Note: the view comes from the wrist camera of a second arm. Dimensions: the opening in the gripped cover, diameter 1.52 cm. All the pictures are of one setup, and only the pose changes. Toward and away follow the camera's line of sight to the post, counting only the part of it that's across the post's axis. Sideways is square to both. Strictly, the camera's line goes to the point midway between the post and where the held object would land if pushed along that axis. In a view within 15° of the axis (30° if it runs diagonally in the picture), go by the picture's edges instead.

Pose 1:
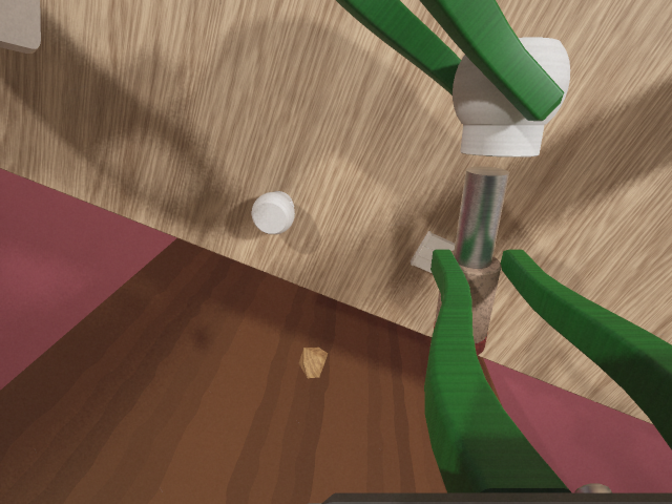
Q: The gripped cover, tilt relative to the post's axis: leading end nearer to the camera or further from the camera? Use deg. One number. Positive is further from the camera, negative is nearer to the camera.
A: -6

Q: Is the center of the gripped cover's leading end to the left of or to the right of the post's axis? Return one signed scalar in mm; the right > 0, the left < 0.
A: 2.5

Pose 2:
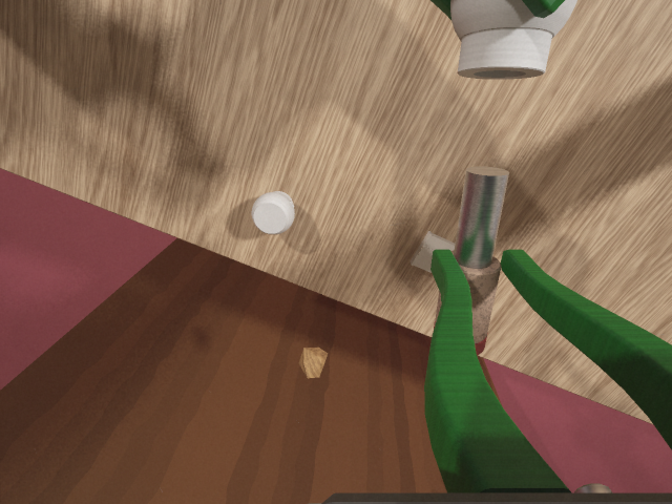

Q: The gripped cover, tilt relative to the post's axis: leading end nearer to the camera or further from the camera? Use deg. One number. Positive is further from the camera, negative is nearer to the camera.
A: -7

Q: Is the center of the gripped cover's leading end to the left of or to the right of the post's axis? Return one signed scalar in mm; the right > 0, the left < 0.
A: -1.3

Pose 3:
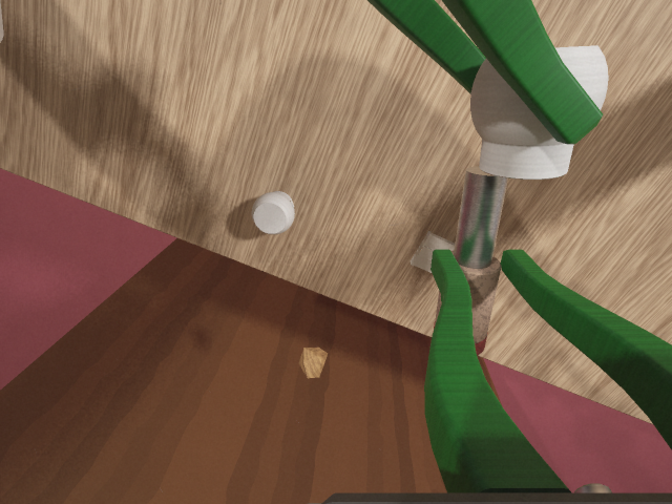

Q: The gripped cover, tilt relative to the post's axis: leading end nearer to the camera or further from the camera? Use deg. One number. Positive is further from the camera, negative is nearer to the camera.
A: 2

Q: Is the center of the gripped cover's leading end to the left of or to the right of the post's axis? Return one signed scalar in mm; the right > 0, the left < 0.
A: 10.1

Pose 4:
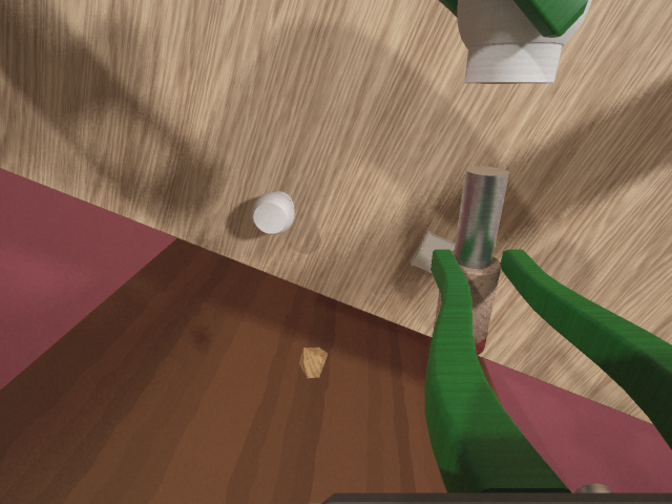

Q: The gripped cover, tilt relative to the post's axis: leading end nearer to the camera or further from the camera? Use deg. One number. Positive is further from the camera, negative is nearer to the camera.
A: -1

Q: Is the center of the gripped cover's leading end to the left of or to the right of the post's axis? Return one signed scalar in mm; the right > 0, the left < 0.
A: 1.4

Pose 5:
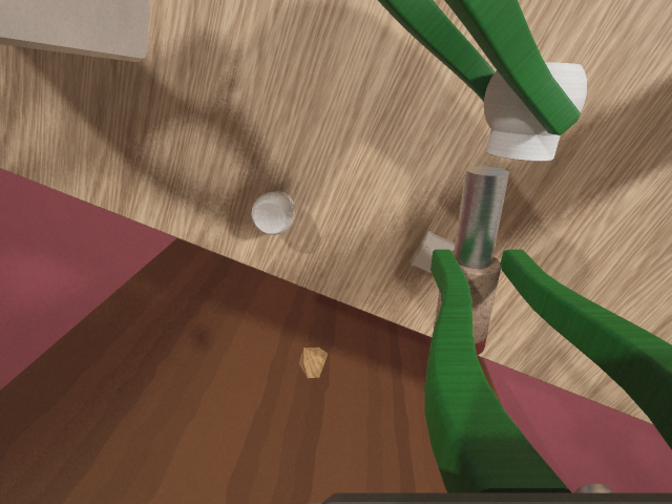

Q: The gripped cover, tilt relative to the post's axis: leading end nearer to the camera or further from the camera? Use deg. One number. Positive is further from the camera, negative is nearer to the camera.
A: -2

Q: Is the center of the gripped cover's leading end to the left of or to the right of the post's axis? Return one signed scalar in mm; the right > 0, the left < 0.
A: 9.8

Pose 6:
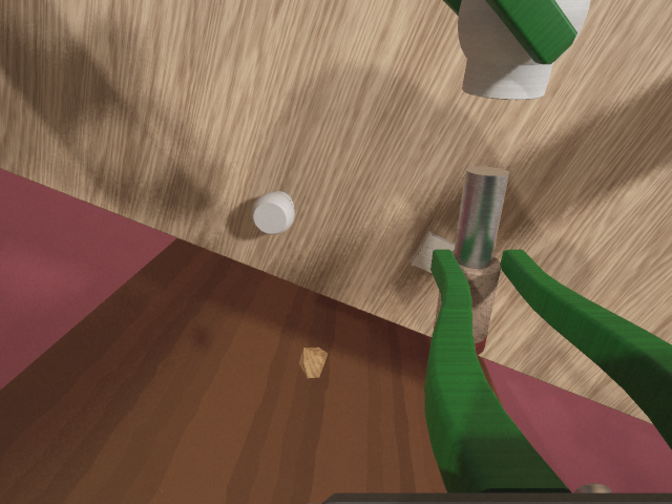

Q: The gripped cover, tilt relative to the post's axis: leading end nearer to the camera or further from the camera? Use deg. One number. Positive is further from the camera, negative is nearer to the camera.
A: 8

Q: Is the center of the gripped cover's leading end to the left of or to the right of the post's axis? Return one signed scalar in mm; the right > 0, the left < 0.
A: 0.3

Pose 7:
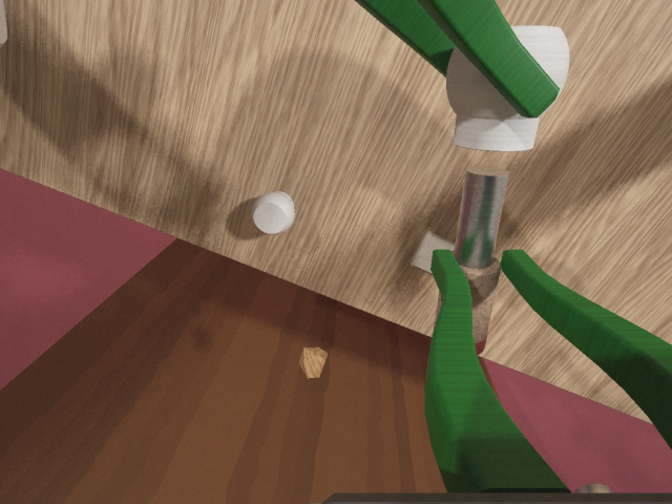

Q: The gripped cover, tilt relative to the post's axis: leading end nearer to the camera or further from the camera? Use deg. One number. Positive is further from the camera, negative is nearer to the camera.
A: 0

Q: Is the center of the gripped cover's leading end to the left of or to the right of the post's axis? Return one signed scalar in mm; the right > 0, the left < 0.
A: 0.0

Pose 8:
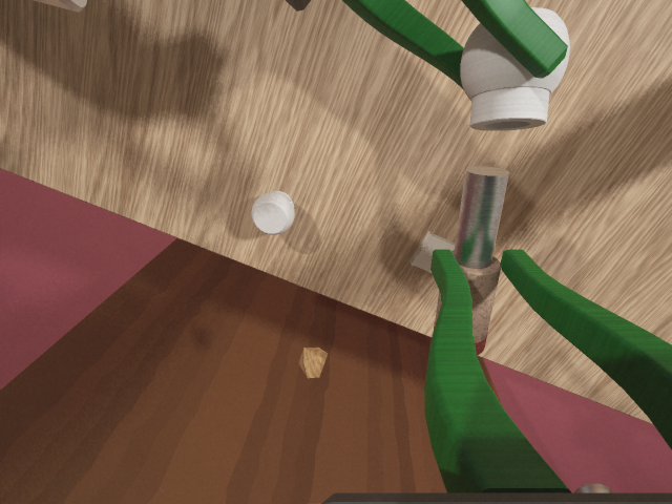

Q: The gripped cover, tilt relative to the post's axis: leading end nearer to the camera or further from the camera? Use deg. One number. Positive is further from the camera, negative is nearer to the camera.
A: -15

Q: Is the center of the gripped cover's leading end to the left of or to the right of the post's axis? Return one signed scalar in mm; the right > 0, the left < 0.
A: 3.8
